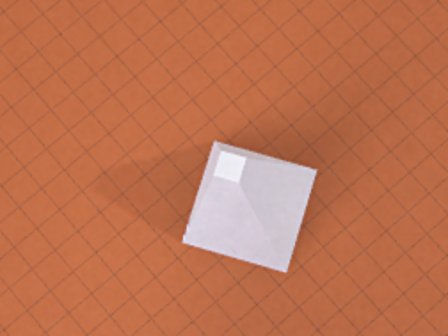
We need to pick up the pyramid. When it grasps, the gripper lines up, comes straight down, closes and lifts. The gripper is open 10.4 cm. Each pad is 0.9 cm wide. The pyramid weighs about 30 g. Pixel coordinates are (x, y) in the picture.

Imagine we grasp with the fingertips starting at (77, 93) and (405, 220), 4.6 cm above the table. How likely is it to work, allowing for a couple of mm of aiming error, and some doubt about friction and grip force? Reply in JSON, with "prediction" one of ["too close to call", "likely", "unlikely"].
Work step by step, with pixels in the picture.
Way in: clear.
The fingers overlap it by 0.7 cm from their tips.
Width at the pads: 1.1 cm
Once gripped, the pads press on it about 20° from head-on.
Weight: about 30 g
Center of mass: (244, 196), 0.4 cm horizontally from the middle of where it's gripped
The pads can hold that.
Answer: {"prediction": "likely"}
